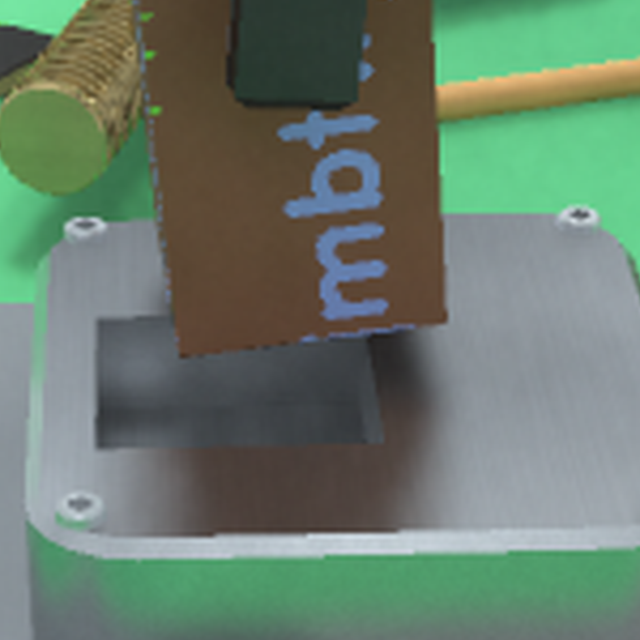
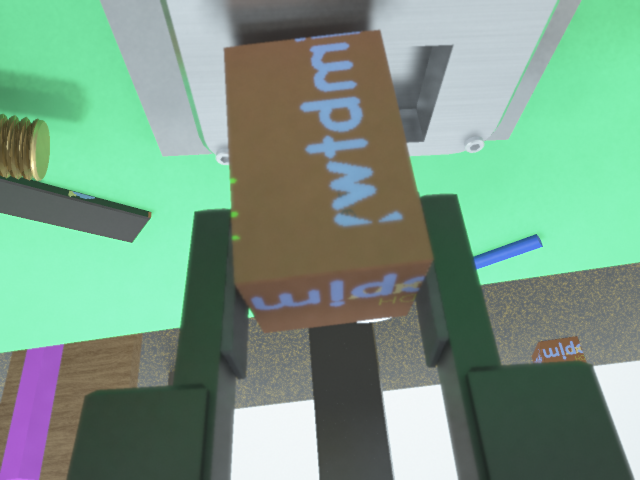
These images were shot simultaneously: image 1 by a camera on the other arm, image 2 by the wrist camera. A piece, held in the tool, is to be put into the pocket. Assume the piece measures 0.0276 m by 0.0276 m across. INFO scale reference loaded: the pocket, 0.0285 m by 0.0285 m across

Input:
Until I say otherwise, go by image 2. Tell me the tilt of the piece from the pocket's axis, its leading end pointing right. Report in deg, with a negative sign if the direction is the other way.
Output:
-1

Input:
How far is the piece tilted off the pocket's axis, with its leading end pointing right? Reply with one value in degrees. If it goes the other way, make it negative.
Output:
-1

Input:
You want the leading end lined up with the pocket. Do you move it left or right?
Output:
Right

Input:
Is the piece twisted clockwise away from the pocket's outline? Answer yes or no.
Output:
No

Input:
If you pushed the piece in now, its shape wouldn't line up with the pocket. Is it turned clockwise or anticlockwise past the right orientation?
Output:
It's turned anticlockwise past it.

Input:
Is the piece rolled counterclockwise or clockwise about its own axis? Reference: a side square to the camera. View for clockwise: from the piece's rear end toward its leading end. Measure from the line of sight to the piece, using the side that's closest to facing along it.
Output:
Clockwise

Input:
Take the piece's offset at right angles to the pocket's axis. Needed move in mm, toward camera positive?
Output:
-9.6 mm

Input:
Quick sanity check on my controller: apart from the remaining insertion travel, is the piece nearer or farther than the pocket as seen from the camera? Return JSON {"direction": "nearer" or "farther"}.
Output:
{"direction": "nearer"}

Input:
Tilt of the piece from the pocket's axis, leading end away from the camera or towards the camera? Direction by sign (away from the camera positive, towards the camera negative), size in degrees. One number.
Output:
-5
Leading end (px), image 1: (297, 279)
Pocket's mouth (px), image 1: (234, 377)
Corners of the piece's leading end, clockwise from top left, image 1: (157, 236), (406, 204), (447, 325), (179, 360)
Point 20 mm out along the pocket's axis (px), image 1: (233, 197)
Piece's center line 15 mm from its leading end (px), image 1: (286, 150)
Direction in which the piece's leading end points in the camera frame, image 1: [0.09, 0.81, 0.58]
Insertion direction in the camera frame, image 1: [0.01, 0.84, 0.55]
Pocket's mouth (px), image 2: (373, 101)
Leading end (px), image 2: (306, 91)
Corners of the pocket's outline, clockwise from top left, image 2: (308, 50), (453, 44), (424, 141), (308, 147)
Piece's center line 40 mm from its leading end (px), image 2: (331, 277)
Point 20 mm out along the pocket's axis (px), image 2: (386, 174)
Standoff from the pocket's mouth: 3.7 mm
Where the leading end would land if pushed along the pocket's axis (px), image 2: (305, 78)
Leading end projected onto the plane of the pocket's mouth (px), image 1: (297, 310)
